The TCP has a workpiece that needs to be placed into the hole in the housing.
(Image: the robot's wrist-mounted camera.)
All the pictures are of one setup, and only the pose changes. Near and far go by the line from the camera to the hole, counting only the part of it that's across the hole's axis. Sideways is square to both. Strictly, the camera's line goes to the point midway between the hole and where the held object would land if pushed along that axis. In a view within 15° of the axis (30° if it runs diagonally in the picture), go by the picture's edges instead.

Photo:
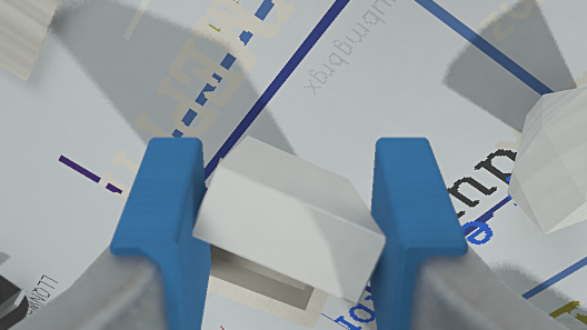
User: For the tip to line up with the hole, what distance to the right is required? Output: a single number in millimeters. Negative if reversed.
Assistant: -5.3

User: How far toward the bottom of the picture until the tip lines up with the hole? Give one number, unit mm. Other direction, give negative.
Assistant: 17.8

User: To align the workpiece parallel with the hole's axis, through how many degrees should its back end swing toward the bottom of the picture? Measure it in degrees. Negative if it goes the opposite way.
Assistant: 0

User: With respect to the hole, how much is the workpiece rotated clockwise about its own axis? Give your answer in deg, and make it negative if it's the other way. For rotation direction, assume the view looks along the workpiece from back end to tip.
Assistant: 2
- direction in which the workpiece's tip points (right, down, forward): [0.00, -0.17, 0.99]

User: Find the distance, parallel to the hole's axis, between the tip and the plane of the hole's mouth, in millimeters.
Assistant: Can't tell exactly from nearly end-on: about 7 to 21 mm. A look from the side would settle it.

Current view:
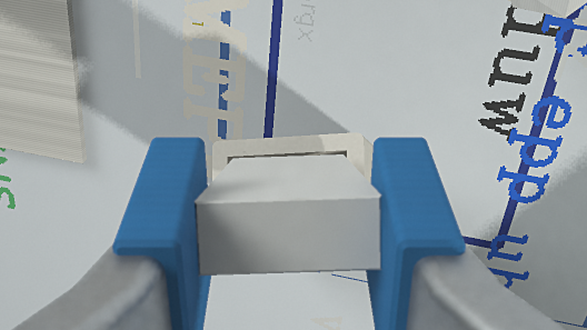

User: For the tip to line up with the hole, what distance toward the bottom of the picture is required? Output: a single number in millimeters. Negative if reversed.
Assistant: 1.1

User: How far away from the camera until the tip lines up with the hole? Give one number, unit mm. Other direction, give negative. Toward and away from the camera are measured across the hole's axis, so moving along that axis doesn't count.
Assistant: 1.5

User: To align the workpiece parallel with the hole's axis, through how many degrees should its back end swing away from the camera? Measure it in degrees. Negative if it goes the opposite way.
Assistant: 20

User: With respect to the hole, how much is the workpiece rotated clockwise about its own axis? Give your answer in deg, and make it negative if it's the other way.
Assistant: 1
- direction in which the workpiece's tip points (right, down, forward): [0.00, -0.17, 0.99]
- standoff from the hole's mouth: 4.3 mm

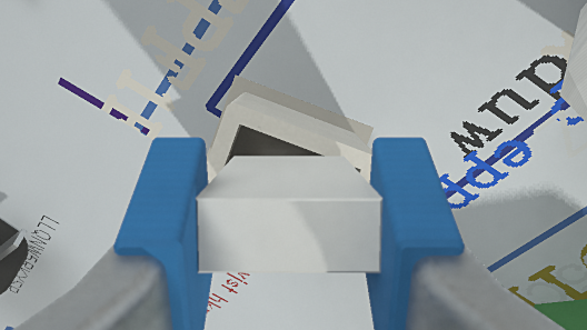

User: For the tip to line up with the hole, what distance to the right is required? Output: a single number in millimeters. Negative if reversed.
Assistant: 0.1

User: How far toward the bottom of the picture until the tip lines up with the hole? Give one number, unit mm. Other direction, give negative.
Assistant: -0.2

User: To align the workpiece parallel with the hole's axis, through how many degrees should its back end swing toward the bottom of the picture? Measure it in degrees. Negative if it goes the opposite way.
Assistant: 3

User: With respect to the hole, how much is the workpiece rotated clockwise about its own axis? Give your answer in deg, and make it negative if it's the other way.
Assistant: -21
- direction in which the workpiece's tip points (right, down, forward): [0.00, -0.17, 0.99]

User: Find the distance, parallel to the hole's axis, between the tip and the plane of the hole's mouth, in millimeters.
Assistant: Can't tell exactly from nearly end-on: about 0 to 10 mm. A look from the side would settle it.

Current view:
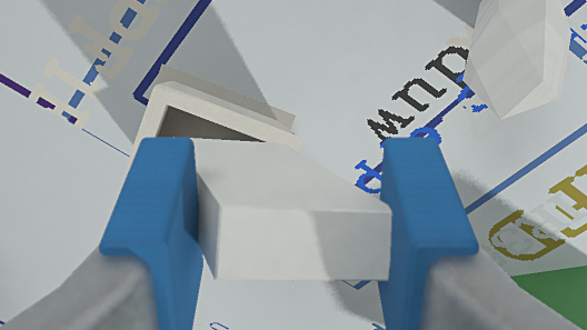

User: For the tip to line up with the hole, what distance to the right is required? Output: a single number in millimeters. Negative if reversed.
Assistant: -2.2

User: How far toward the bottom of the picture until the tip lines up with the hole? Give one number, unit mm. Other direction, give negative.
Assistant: -0.2

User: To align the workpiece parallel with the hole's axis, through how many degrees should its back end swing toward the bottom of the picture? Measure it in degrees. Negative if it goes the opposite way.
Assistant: -3

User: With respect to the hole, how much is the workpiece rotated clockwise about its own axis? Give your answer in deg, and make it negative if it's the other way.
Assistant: -16
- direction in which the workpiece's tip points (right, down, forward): [-0.24, -0.24, 0.94]

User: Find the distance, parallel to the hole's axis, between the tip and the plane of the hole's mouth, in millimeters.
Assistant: Can't tell exactly from nearly end-on: about 6 to 19 mm. A look from the side would settle it.

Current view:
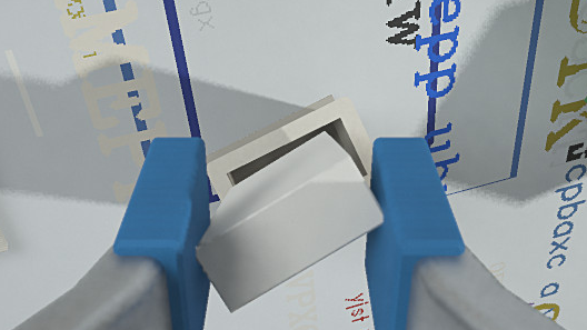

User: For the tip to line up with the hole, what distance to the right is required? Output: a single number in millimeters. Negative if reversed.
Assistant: 1.5

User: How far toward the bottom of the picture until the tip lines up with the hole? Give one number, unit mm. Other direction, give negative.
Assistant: -0.7

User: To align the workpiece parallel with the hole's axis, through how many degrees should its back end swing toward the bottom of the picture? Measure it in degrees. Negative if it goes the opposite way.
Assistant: -5

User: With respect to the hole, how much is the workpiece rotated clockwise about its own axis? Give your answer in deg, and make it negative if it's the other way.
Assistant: -5
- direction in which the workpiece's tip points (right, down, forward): [0.00, -0.17, 0.99]

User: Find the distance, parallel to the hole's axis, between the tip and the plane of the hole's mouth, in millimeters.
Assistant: Can't tell exactly from nearly end-on: about 0 to 13 mm. A look from the side would settle it.

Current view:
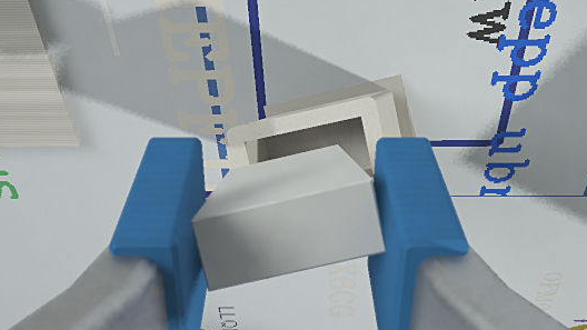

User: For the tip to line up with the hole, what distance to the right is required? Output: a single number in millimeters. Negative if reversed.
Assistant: 1.6

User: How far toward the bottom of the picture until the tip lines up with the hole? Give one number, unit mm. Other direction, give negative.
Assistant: -2.3

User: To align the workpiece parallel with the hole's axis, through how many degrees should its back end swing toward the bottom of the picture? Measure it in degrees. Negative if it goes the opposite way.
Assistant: 2

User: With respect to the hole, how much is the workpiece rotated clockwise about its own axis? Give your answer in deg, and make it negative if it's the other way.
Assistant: 0
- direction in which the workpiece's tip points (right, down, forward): [0.00, -0.17, 0.99]

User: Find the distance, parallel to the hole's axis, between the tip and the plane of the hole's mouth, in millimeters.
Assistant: Can't tell exactly from nearly end-on: about 6 to 19 mm. A look from the side would settle it.

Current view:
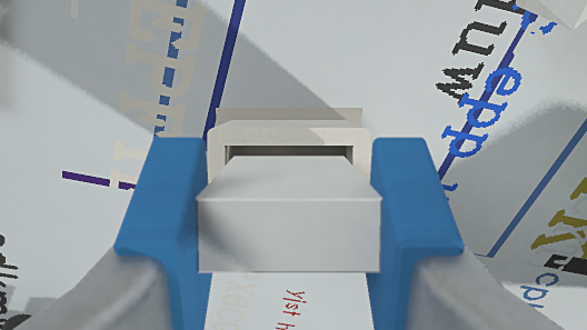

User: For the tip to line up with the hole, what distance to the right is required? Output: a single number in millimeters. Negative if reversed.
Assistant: 0.0

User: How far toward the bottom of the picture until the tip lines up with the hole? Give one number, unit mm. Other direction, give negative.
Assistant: 0.0

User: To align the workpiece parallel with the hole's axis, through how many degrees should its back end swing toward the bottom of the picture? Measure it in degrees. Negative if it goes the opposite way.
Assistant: 0

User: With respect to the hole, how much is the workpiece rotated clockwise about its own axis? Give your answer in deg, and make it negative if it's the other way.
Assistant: 0
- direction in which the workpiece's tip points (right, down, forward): [0.00, -0.17, 0.99]

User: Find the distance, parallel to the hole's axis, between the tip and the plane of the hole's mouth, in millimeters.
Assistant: Can't tell exactly from nearly end-on: about 0 to 12 mm. A look from the side would settle it.

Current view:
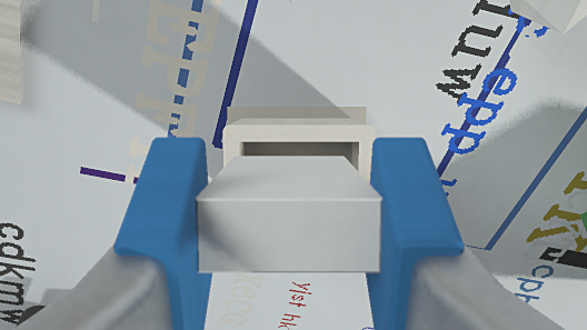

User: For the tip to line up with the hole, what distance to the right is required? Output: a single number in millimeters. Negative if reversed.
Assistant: 1.9

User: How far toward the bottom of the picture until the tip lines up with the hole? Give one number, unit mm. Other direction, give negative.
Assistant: -0.1

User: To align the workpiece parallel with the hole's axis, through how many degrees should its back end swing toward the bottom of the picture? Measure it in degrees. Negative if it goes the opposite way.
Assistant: 0

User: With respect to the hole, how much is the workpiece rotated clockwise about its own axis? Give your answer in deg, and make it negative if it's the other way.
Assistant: 0
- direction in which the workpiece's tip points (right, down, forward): [0.00, -0.17, 0.99]

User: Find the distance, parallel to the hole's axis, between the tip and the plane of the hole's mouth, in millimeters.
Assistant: Can't tell exactly from nearly end-on: about 7 to 21 mm. A look from the side would settle it.
